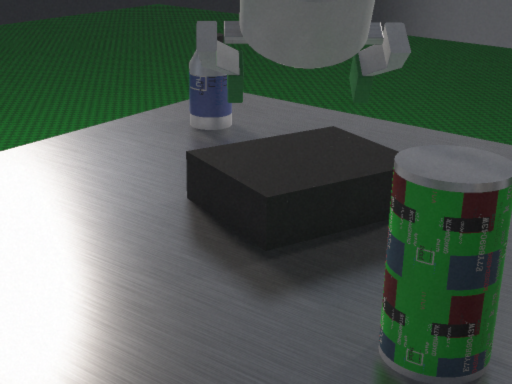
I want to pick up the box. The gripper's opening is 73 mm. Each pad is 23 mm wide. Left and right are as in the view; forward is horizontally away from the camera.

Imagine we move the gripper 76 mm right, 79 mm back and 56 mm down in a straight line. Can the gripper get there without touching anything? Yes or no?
No
